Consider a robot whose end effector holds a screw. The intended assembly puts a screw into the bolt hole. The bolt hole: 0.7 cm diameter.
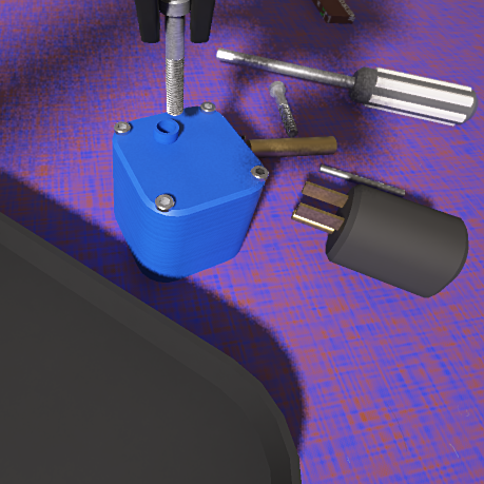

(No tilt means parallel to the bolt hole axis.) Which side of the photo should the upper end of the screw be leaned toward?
The right.
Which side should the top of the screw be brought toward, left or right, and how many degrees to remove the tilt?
Right, 5°
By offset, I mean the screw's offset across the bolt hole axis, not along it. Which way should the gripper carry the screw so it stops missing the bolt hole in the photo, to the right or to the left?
It should carry it to the left.
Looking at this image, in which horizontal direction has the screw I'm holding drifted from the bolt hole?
To the right.
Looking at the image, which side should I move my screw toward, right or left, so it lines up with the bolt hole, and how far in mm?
Left, 2.5 mm
